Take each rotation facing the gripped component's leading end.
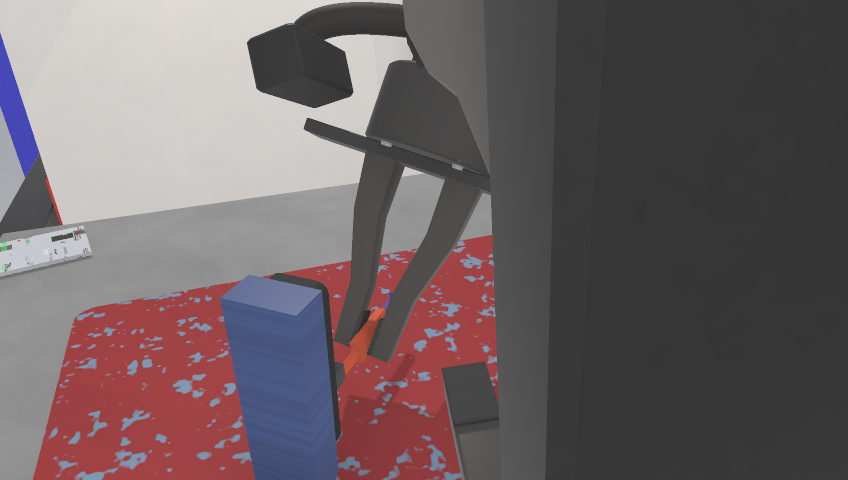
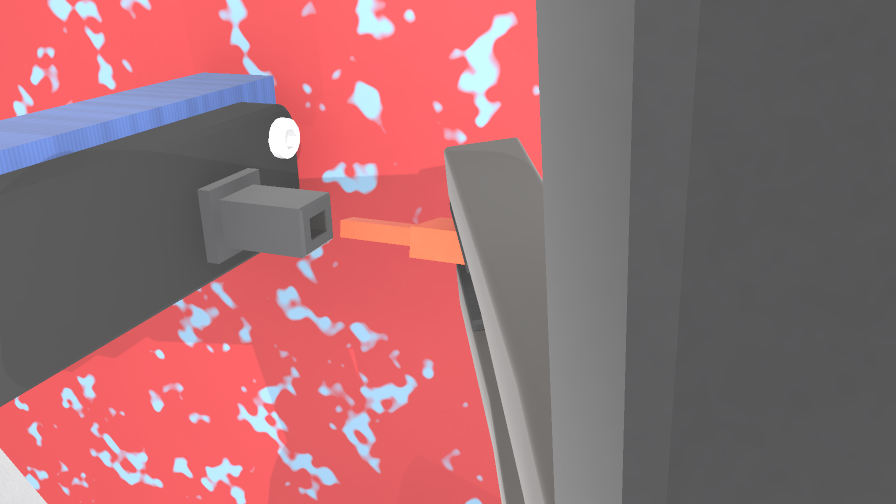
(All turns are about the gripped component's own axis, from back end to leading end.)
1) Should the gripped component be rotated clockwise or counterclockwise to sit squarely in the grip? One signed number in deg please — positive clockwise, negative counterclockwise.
22
